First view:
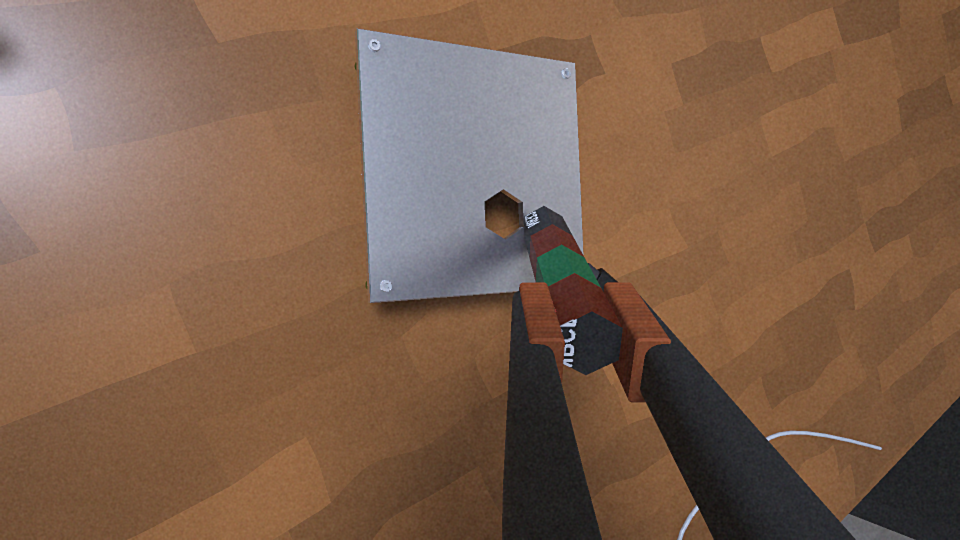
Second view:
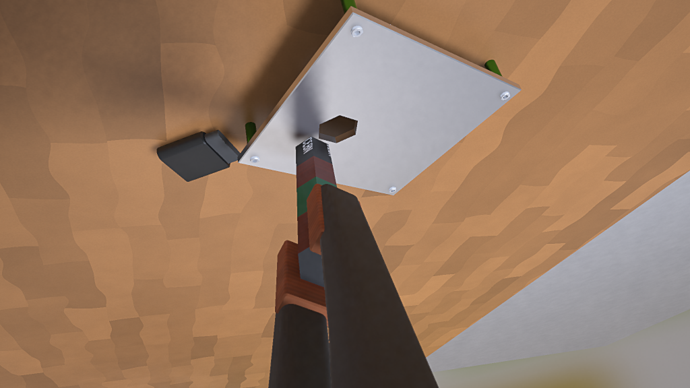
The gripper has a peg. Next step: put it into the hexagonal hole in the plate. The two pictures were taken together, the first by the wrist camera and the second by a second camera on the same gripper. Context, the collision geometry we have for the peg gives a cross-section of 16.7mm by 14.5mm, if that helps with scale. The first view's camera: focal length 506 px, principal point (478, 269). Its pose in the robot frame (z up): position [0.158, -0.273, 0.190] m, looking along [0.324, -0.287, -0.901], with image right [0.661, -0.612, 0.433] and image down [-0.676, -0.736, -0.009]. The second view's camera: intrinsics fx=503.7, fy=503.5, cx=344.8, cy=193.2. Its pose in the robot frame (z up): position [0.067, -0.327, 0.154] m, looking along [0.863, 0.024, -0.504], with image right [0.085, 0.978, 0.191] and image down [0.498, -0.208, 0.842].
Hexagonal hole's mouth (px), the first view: (504, 214)
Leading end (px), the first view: (542, 226)
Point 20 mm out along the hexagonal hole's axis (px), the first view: (532, 208)
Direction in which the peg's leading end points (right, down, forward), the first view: [0.00, -0.38, 0.92]
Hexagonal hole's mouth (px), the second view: (338, 129)
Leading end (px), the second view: (312, 154)
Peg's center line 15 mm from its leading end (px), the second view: (314, 167)
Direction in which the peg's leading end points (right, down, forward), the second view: [-0.10, -0.42, 0.90]
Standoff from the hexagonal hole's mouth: 4.8 mm
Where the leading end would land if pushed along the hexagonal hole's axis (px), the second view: (311, 145)
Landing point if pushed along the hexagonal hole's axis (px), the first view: (536, 227)

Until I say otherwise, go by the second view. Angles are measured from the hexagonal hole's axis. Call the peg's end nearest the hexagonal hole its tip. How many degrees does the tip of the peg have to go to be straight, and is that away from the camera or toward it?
33.9°, toward the camera

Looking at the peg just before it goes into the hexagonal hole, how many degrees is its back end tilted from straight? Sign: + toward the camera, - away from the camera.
+33.9°

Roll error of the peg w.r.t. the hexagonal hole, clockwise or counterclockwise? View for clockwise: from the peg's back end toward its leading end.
Counterclockwise

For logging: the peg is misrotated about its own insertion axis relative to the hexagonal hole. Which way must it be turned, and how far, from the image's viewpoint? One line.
clockwise 2.3 degrees

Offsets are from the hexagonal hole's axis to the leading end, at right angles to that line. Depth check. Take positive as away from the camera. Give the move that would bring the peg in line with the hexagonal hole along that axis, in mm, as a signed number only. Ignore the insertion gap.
-7.4

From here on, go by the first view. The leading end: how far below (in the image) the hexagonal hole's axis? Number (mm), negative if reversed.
+7.4

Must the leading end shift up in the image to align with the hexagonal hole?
Yes
